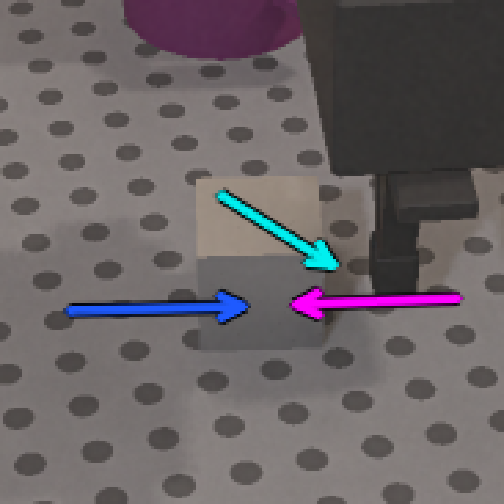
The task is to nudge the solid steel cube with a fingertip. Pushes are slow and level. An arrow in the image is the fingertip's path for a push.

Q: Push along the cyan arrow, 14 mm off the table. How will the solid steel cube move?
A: It slides, and turns clockwise by about 40° (seen from above).
